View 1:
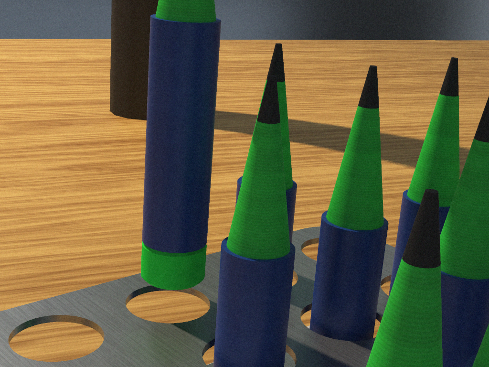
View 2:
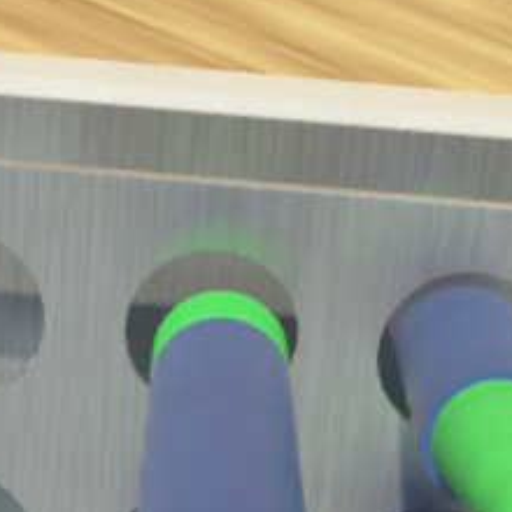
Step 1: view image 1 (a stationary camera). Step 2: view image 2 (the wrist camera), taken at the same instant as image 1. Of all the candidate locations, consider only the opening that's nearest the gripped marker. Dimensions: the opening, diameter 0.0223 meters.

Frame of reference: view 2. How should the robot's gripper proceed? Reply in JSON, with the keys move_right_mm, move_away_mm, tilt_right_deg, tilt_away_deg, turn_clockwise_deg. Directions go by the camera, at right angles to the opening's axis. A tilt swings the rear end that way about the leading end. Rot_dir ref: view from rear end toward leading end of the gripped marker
{"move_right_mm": -1.2, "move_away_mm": 0.0, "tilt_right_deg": 0, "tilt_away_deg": 0, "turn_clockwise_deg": 0}
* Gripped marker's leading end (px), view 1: [172, 277]
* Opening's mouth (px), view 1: [168, 302]
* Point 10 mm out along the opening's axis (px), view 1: [169, 268]
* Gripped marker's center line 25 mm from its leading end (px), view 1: [177, 187]
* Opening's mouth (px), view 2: [211, 335]
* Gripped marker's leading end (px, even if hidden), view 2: [220, 354]
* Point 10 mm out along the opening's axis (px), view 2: [210, 362]
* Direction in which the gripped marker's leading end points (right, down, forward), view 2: [0.01, -0.49, 0.87]
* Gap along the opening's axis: 7 mm
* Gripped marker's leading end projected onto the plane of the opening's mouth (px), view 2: [220, 336]
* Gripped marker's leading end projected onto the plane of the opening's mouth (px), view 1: [171, 301]
